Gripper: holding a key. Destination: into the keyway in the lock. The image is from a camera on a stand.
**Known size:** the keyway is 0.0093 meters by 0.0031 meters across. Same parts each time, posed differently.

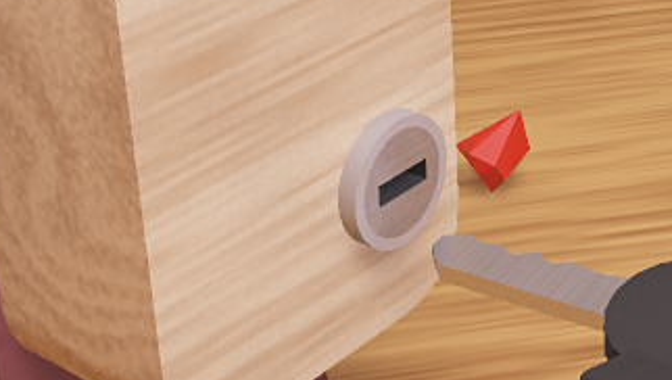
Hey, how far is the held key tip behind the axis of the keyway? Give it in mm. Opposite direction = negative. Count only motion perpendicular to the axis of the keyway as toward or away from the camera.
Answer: 5.2
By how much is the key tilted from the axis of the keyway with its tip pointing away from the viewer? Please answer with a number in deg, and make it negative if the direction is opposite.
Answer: -5

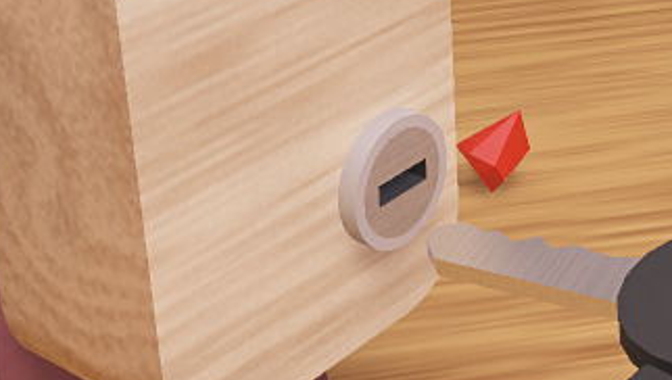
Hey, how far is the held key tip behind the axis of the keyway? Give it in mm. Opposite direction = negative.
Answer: -7.0
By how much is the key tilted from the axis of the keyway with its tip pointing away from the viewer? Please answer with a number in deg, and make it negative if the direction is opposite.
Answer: -7

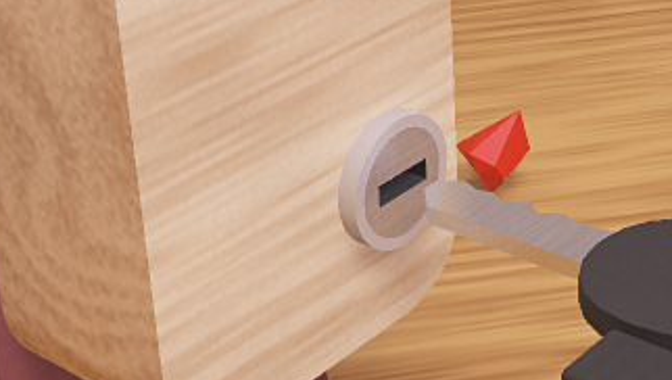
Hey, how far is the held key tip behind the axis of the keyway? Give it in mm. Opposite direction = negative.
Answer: 0.0
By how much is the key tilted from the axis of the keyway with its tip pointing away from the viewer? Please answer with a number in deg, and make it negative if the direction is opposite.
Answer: 0

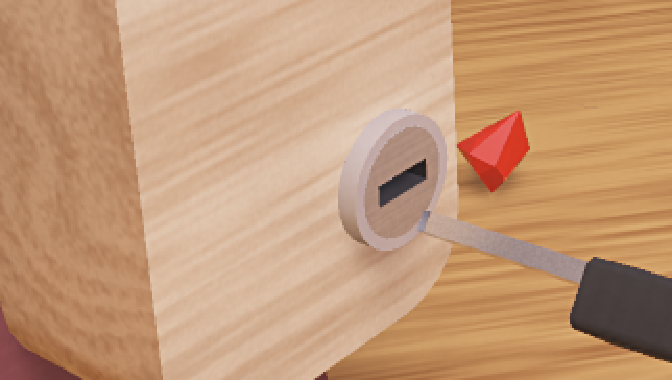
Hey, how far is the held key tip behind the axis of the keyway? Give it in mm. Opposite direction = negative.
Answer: -5.3
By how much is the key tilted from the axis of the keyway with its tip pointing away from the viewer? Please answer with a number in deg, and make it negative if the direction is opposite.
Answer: -3

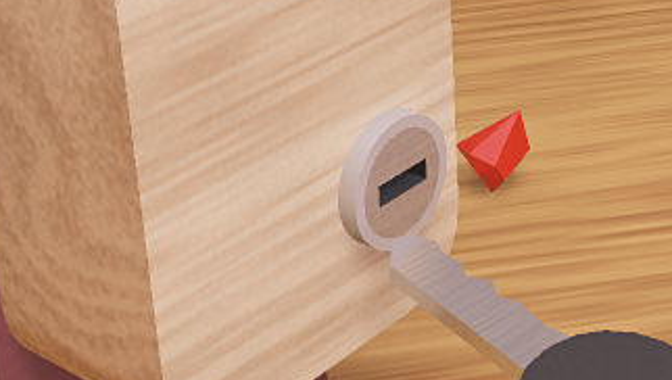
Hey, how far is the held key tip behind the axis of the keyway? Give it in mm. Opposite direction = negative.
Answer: -1.5

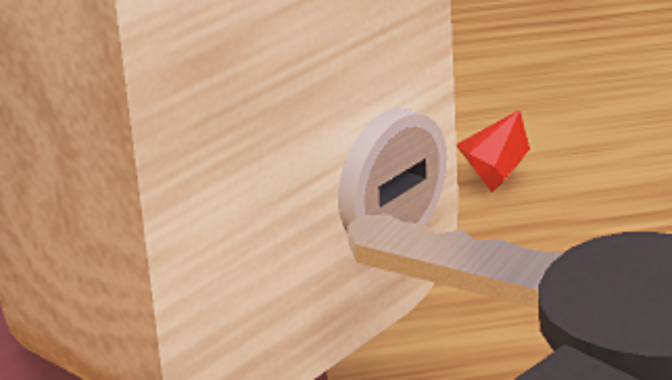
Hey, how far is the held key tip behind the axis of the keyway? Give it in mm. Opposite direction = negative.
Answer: -13.7
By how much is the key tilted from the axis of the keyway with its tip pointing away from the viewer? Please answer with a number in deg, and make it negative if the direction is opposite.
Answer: -9

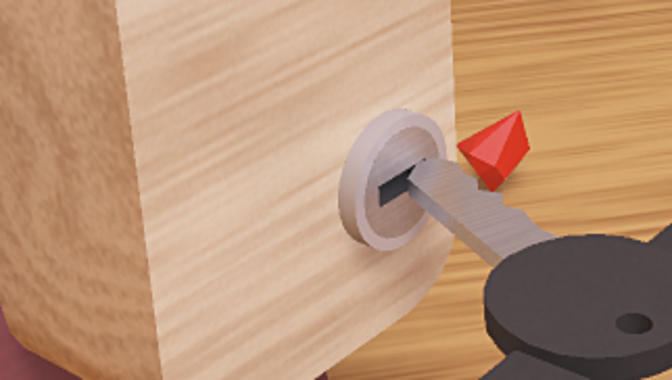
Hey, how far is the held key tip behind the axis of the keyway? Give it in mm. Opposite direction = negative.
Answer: 3.0
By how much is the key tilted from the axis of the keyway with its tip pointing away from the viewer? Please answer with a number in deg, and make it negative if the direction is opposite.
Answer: 17

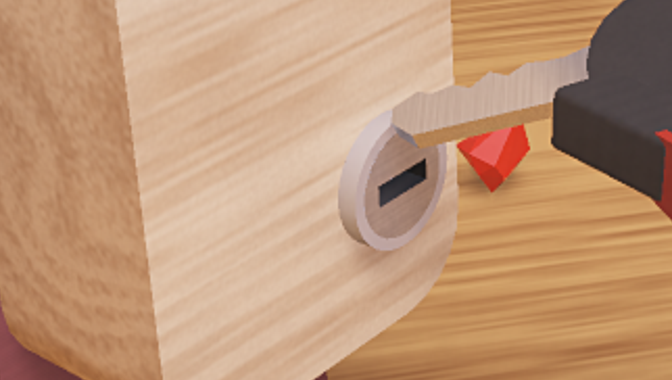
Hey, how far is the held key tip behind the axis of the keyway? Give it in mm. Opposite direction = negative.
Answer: -6.9
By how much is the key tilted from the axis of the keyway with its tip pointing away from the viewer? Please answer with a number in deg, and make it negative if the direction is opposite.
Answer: -13
